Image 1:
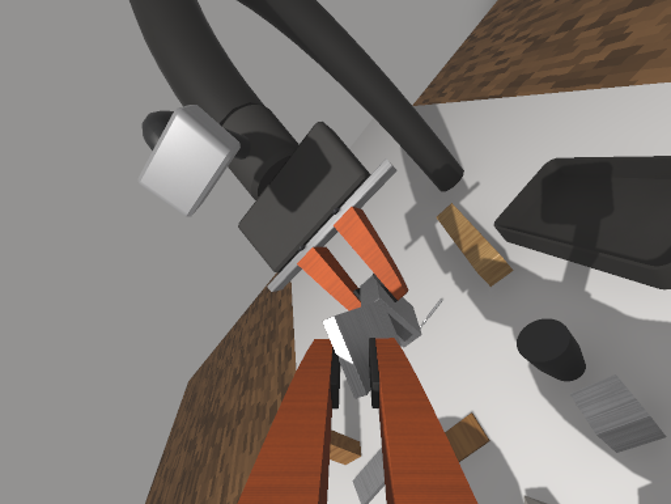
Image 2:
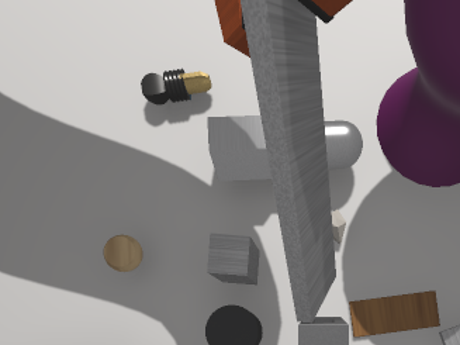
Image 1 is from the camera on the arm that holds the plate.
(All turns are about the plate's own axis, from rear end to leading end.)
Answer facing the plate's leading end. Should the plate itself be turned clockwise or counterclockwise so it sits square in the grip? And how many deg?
counterclockwise, 23°
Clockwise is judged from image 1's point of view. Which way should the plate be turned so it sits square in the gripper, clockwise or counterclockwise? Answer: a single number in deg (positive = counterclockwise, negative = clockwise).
-23
